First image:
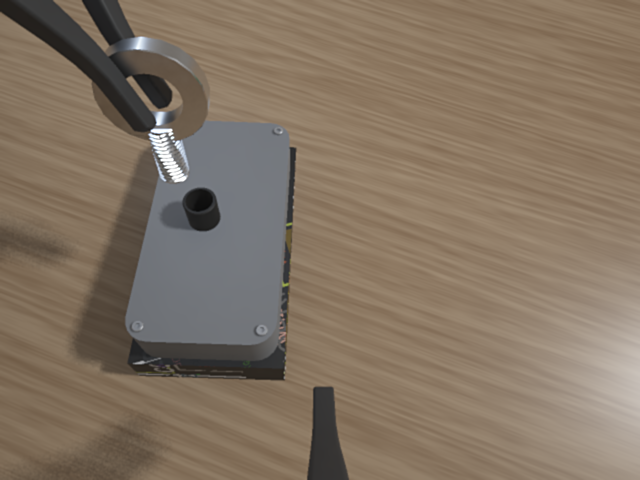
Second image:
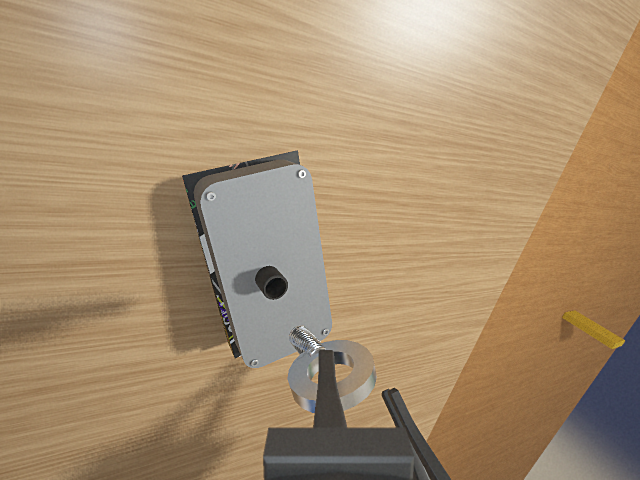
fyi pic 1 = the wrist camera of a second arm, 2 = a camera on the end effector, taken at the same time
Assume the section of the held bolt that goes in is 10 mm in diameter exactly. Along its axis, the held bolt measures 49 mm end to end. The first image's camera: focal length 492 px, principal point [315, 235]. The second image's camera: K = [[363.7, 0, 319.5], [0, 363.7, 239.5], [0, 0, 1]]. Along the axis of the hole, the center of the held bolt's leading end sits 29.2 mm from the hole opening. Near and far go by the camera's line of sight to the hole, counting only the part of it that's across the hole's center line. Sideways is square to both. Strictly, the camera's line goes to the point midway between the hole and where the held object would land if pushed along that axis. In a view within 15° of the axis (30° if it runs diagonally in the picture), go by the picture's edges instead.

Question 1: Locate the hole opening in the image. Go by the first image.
[199, 200]
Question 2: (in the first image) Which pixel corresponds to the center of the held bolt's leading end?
[175, 174]
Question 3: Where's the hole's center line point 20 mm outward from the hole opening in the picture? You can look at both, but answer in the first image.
[189, 169]
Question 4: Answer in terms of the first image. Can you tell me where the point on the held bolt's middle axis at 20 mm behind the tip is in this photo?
[162, 128]
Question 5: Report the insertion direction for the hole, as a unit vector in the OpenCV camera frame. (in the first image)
[-0.03, 0.51, 0.86]
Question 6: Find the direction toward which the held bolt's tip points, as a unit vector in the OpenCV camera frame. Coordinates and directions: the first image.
[-0.03, 0.61, 0.79]
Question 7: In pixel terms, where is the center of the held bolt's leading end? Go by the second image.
[298, 335]
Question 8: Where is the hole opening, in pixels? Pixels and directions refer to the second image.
[275, 287]
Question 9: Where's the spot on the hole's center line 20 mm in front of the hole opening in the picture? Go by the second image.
[291, 306]
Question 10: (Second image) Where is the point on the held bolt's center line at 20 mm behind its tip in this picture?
[317, 357]
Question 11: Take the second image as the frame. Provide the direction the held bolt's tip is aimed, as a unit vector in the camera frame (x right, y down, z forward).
[-0.43, -0.20, 0.88]
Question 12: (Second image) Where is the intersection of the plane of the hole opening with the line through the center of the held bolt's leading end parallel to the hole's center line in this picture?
[276, 304]
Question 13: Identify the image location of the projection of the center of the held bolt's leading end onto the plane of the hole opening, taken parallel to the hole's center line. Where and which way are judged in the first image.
[191, 220]
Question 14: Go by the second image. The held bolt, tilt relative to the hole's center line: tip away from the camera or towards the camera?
away
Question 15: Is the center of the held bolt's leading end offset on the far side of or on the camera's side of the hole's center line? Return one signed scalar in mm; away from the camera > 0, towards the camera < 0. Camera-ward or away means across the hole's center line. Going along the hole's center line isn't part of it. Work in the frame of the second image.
8.3
